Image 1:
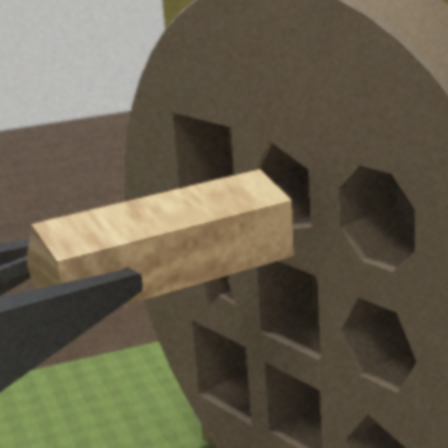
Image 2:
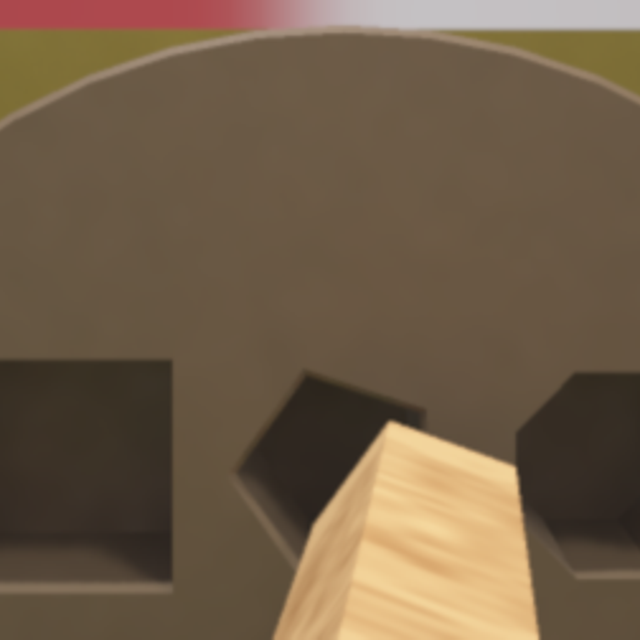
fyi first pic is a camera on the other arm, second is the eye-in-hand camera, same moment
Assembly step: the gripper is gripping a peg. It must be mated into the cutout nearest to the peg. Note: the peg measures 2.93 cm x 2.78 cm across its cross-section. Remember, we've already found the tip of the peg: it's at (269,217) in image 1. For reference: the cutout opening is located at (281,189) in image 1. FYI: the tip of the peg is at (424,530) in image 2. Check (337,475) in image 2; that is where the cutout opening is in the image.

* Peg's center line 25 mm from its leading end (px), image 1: (200,236)
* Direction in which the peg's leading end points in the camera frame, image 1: [0.86, -0.24, 0.45]
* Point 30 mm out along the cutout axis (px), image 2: (345,548)
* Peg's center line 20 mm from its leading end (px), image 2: (419,586)
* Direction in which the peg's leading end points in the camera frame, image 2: [0.13, 0.06, 0.99]
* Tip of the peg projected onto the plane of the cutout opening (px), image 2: (414,494)
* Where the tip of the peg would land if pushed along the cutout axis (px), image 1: (306,205)

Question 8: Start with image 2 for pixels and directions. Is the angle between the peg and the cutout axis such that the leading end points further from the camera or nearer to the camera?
Further

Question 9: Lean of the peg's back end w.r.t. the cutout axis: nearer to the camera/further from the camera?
Nearer

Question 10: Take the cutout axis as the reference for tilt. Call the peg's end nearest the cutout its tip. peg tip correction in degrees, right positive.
-7.5

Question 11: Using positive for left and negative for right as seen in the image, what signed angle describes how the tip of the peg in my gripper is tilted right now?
-7.5°

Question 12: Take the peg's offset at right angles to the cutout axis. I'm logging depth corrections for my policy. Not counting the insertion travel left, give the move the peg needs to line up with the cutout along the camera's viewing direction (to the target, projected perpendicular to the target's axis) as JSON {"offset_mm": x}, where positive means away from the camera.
{"offset_mm": -4.9}

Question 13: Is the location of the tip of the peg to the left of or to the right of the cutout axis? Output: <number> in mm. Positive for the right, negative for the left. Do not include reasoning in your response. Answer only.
10.8

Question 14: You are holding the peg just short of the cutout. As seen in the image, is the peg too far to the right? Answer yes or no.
Yes

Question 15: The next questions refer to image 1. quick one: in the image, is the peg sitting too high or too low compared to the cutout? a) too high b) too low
b
